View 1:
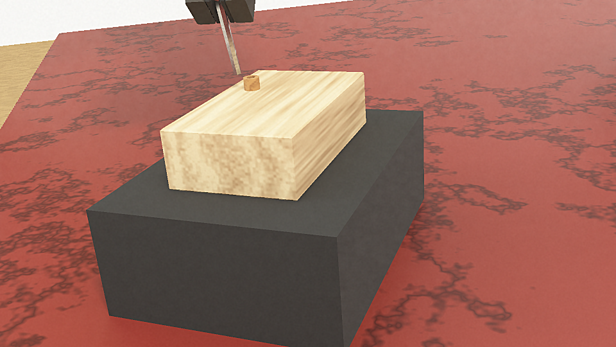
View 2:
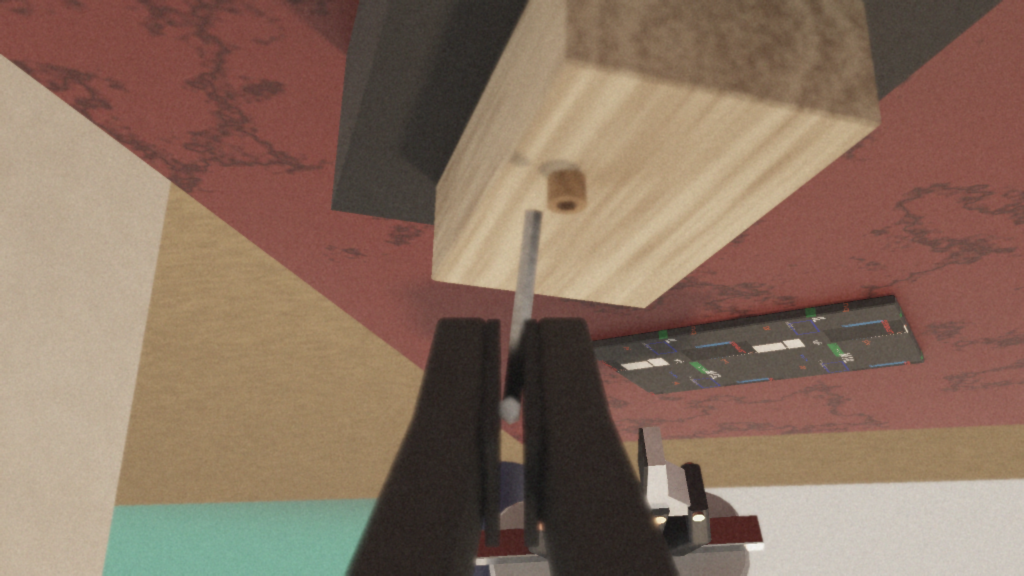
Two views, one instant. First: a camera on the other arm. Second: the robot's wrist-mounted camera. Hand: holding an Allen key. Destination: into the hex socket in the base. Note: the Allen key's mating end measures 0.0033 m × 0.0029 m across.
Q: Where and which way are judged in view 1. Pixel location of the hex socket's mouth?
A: [251, 77]
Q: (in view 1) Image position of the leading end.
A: [237, 73]
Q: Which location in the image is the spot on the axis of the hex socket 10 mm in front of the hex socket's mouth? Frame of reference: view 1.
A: [248, 52]
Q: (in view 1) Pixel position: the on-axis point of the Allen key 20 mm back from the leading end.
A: [225, 27]
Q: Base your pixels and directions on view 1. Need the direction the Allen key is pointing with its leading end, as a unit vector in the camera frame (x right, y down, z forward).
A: [0.18, 0.82, 0.54]
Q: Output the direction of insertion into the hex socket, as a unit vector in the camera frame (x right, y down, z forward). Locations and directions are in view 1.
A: [0.07, 0.92, 0.38]
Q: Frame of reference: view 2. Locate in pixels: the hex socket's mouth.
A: [566, 205]
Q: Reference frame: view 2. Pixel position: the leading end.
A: [534, 211]
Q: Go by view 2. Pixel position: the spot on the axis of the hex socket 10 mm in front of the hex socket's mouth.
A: [566, 261]
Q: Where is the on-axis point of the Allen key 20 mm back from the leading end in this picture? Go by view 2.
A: [520, 332]
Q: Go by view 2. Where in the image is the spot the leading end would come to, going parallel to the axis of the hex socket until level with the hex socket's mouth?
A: [534, 202]
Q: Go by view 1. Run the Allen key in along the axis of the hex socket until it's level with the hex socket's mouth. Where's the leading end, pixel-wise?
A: [238, 77]
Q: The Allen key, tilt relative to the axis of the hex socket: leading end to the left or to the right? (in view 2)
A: right
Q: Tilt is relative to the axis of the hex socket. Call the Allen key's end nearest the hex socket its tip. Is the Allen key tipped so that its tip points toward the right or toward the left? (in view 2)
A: Its tip points toward the right.
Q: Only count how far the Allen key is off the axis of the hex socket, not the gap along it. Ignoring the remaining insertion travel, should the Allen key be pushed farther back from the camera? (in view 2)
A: Yes.
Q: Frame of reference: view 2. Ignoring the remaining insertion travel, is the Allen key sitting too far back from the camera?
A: No.
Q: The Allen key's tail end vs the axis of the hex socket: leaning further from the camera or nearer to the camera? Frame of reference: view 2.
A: further
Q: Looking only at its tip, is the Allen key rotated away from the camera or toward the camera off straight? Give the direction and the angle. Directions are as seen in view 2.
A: Toward the camera, 10.8°
